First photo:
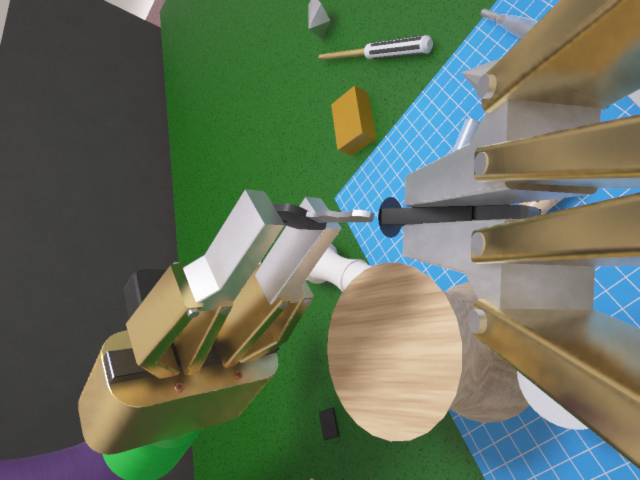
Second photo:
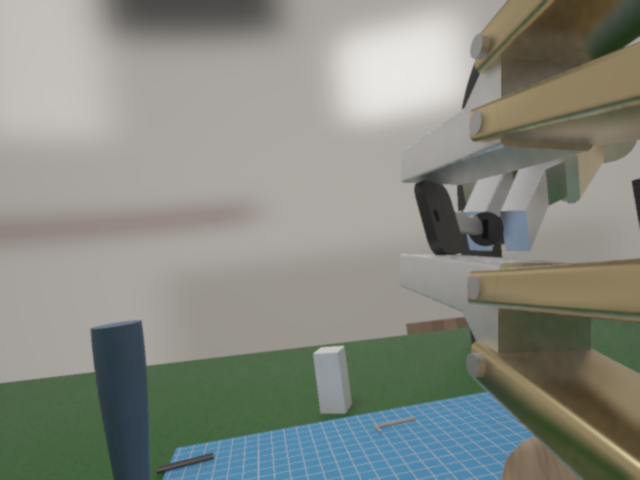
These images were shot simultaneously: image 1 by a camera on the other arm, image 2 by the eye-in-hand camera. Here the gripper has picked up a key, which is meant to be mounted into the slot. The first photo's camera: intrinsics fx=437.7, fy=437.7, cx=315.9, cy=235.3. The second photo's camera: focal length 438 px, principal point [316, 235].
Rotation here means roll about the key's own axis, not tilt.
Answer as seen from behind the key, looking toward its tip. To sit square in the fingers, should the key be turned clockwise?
yes
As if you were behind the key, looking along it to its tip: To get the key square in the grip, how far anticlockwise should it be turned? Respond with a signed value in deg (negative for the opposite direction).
-17
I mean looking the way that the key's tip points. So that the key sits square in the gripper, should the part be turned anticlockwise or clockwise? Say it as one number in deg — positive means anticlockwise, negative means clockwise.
-17
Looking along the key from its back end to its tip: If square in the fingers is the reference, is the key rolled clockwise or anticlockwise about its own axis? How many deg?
anticlockwise, 17°
